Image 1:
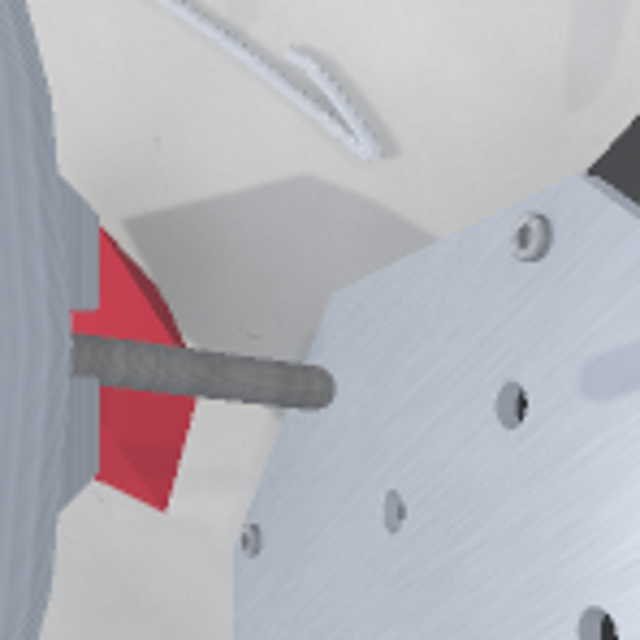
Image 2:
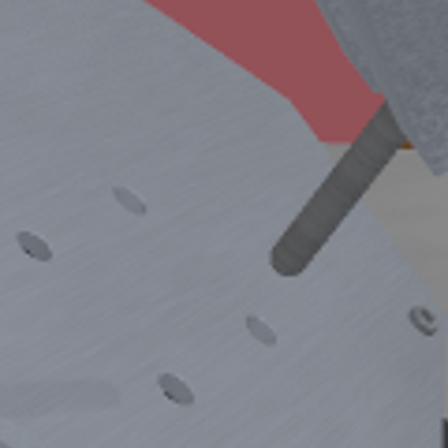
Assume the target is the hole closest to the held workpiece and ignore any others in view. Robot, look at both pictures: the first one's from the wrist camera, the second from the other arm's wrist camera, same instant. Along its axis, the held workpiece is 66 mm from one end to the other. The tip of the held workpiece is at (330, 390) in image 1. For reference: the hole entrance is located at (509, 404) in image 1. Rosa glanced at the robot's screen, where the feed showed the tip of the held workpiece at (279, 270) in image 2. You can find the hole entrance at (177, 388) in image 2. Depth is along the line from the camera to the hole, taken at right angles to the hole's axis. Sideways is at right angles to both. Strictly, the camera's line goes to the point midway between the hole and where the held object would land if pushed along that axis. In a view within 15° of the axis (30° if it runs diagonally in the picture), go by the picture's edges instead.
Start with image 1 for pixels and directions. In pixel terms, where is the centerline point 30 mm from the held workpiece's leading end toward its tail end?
(87, 359)

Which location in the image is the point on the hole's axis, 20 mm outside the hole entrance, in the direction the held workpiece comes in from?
(364, 394)

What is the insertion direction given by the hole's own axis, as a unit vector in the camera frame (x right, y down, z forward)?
[0.94, 0.08, 0.34]

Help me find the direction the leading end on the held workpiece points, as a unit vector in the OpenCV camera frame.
[0.89, 0.12, 0.44]

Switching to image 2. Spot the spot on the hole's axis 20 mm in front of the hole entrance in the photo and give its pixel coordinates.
(260, 292)

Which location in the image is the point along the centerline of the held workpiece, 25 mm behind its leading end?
(381, 138)

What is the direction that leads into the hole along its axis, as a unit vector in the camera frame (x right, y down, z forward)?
[-0.52, 0.67, 0.53]

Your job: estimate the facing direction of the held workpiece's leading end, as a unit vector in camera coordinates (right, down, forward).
[-0.44, 0.66, 0.61]

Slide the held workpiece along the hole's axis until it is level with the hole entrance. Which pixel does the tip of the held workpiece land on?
(176, 388)

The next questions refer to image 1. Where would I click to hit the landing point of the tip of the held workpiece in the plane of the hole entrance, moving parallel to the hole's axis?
(510, 404)

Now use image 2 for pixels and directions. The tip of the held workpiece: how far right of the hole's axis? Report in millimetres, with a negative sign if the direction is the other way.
-0.1

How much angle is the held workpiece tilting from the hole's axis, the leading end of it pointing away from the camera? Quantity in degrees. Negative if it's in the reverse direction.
6

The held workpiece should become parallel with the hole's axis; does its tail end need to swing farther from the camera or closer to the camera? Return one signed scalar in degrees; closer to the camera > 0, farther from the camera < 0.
-6
